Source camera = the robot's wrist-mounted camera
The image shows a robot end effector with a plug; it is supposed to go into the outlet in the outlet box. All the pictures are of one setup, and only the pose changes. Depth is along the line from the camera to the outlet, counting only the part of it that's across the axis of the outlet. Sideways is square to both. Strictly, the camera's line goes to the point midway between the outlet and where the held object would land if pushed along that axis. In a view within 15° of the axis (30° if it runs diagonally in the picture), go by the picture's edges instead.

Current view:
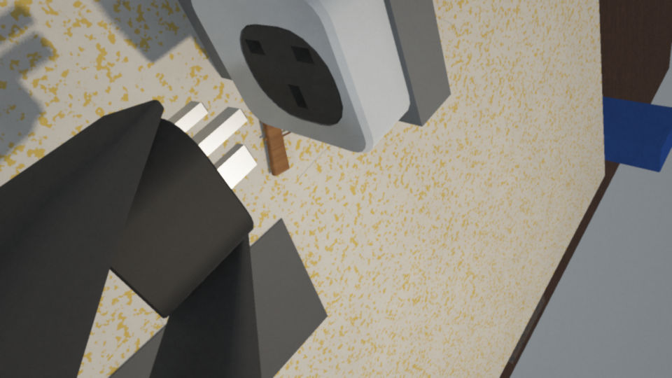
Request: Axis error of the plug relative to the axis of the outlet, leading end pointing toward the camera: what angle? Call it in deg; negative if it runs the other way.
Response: 0
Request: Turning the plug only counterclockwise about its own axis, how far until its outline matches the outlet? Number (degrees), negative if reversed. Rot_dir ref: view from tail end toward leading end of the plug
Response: -7
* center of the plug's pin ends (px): (235, 134)
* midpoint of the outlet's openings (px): (289, 77)

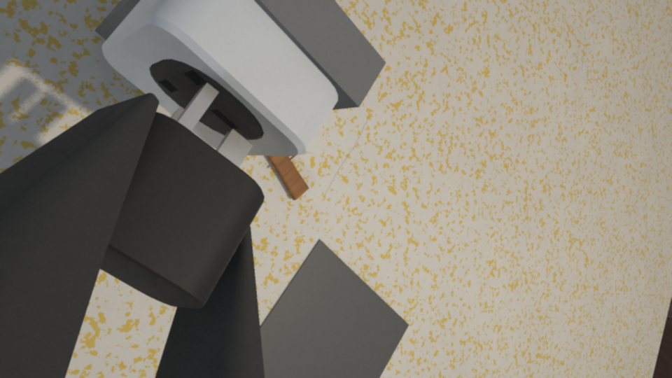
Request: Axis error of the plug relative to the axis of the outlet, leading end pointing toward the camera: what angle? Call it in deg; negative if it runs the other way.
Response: -10
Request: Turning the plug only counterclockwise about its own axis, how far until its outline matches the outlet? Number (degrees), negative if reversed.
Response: -9
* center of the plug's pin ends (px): (221, 122)
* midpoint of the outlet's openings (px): (206, 103)

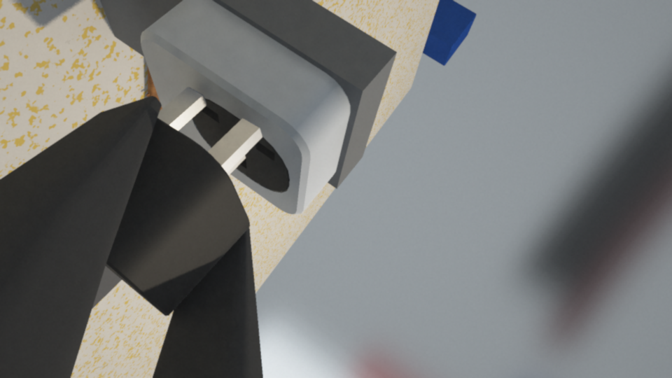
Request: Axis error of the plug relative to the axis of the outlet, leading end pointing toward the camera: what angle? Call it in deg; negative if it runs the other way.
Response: 1
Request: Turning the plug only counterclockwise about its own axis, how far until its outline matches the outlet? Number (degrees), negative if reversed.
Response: -13
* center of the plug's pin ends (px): (233, 131)
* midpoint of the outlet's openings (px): (238, 147)

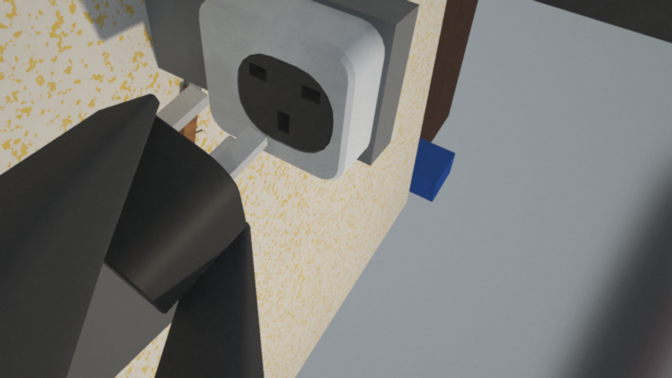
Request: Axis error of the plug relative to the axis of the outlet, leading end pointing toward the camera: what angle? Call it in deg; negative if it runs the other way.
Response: 15
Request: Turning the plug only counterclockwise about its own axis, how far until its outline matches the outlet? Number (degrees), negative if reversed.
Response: 10
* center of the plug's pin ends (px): (233, 131)
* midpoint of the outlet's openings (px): (283, 105)

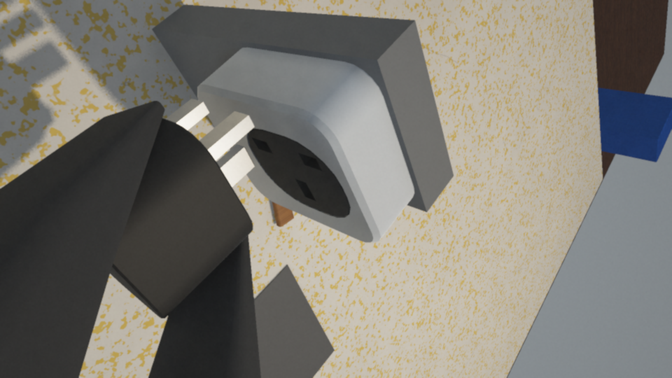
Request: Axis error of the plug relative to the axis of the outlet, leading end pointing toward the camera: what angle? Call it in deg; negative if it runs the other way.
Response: -2
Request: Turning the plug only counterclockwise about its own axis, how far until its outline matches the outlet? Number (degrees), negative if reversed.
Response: 0
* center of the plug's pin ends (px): (236, 136)
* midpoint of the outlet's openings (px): (296, 174)

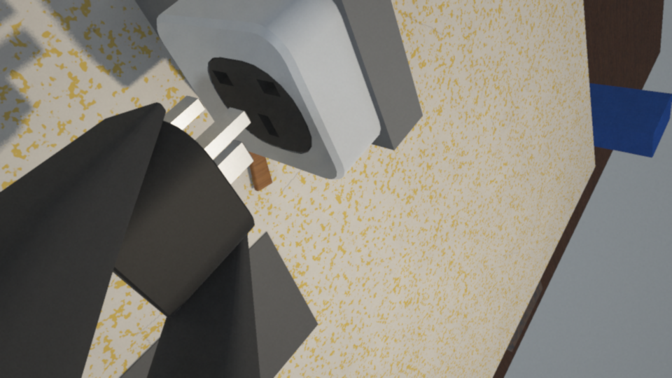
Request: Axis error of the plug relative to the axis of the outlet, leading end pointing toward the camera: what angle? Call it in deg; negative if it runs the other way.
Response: 0
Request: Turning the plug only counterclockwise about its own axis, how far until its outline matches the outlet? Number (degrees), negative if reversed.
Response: 0
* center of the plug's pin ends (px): (233, 131)
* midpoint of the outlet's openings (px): (258, 107)

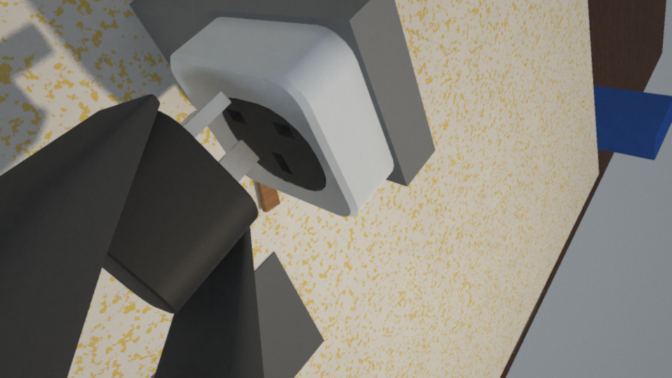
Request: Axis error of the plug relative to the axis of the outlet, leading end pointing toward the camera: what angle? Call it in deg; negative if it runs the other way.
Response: -4
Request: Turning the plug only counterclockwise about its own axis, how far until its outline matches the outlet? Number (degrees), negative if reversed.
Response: -26
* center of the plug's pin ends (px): (232, 131)
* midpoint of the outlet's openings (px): (272, 146)

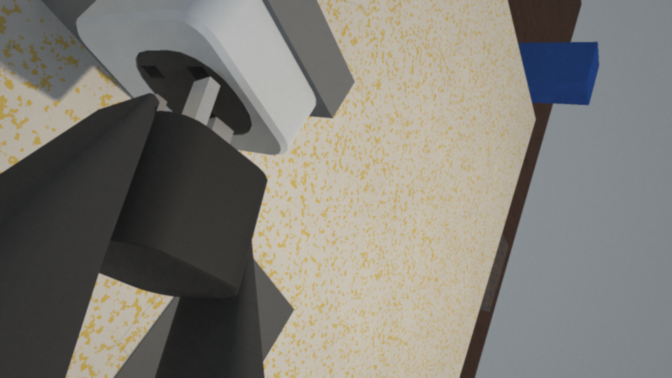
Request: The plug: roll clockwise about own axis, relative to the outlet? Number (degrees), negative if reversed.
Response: -6
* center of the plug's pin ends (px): (204, 110)
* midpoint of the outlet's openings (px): (193, 95)
